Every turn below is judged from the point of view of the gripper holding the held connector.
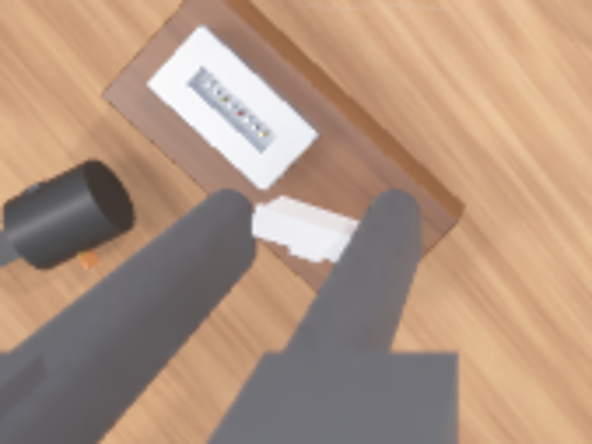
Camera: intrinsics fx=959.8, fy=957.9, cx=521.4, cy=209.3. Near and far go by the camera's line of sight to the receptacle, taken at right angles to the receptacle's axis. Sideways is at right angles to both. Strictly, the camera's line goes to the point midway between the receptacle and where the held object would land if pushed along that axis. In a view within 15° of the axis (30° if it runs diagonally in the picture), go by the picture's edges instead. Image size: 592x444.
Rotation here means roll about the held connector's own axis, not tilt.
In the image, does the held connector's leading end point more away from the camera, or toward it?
away
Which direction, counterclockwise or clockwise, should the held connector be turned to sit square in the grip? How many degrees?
counterclockwise, 19°
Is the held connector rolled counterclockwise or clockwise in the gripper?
clockwise
